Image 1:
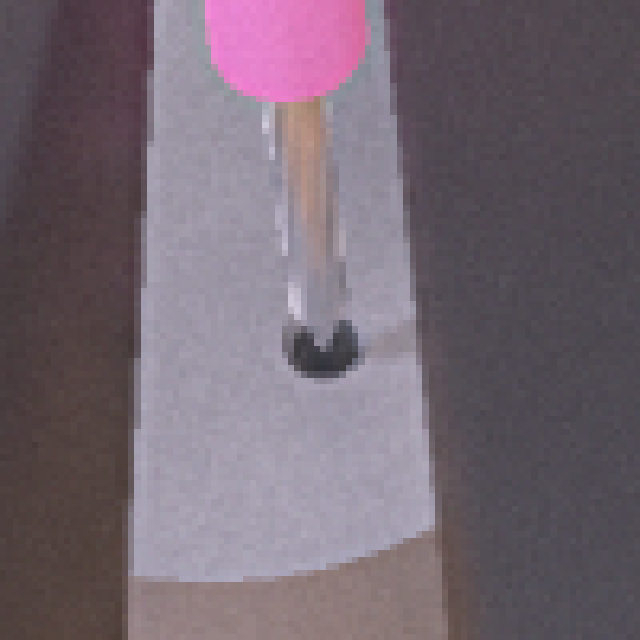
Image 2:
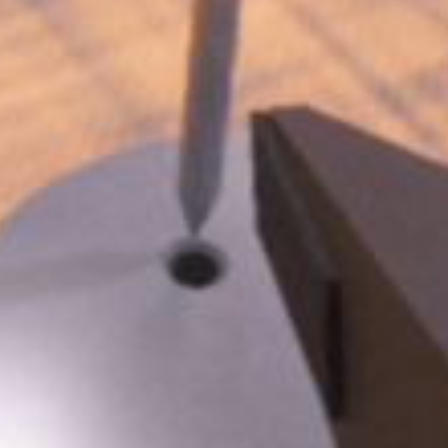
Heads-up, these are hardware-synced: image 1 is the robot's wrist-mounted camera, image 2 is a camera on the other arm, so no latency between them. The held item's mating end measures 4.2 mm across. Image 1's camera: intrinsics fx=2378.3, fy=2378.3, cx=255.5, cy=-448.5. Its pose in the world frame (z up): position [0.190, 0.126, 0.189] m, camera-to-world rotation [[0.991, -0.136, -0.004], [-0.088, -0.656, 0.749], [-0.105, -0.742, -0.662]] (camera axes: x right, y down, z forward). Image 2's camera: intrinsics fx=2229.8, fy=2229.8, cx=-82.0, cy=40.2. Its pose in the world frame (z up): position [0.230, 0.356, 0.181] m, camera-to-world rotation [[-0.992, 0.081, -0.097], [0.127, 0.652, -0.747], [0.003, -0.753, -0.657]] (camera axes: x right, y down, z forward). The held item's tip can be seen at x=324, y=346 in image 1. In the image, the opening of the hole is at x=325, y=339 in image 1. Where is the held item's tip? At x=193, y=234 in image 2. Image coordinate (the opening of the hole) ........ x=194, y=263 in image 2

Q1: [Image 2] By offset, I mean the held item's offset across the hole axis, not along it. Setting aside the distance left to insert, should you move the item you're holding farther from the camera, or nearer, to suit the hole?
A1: Nearer
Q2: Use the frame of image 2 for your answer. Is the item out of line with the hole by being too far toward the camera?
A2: No
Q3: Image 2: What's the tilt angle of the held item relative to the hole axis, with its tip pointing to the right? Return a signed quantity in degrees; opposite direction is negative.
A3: 1
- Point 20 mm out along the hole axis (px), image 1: x=300, y=185
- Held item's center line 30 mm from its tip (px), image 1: x=294, y=86
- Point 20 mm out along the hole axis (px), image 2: x=214, y=105
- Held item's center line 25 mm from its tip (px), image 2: x=213, y=38
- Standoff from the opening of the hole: 2.0 mm
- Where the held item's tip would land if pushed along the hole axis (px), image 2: x=192, y=249
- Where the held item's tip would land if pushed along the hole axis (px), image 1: x=326, y=361
